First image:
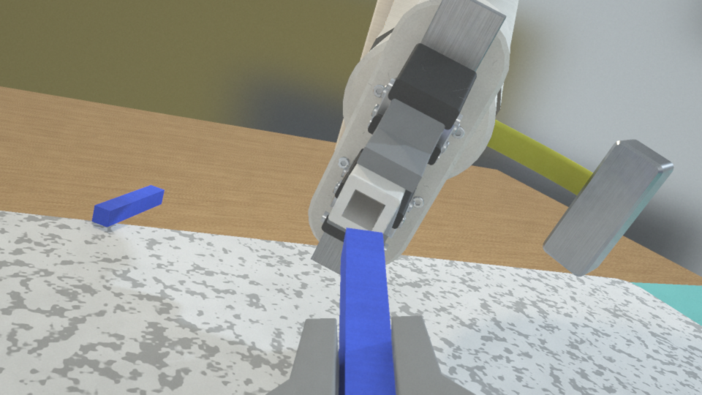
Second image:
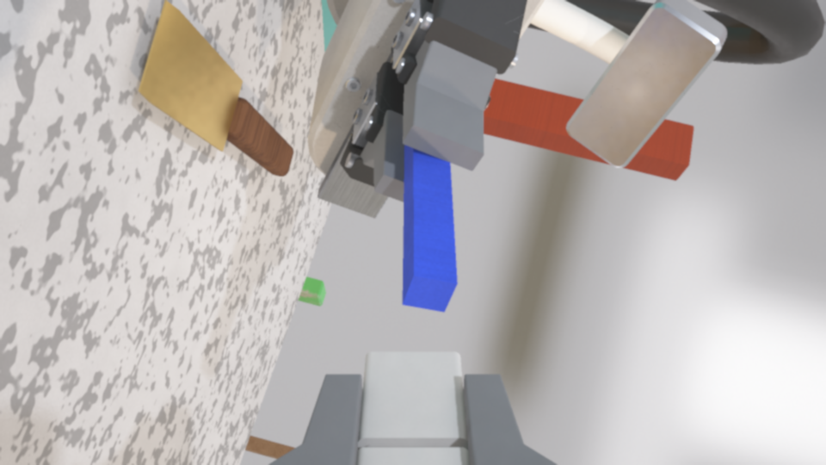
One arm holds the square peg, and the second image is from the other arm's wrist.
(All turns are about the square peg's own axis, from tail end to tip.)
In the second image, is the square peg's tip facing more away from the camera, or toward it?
toward
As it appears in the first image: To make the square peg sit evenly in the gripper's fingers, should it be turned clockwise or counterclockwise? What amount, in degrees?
counterclockwise, 11 degrees
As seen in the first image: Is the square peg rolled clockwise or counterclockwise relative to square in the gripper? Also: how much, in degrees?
clockwise, 11 degrees
